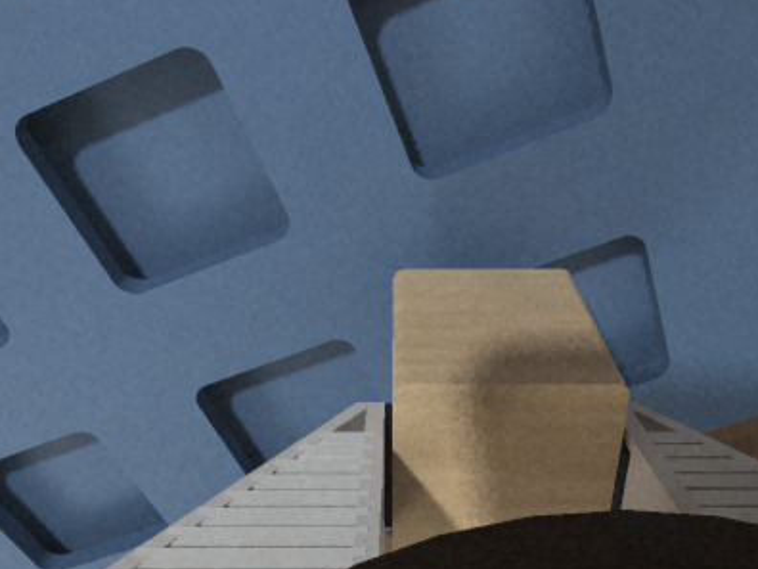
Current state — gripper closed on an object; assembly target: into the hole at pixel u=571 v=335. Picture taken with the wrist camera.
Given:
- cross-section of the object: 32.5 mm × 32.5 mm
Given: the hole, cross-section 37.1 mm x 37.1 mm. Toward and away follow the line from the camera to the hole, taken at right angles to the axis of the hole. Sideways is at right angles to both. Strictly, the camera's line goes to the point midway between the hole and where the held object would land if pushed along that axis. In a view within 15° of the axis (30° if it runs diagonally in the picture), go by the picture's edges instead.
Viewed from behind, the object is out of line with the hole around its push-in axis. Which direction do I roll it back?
Counterclockwise

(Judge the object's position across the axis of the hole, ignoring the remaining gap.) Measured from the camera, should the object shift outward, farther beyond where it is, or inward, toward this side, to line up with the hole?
Outward

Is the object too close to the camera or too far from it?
Too close

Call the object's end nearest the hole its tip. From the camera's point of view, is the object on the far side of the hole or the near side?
The near side

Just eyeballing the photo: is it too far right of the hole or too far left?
It's too far left.

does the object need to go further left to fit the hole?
no

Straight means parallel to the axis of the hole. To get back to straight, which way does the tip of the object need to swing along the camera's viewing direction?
Toward the camera
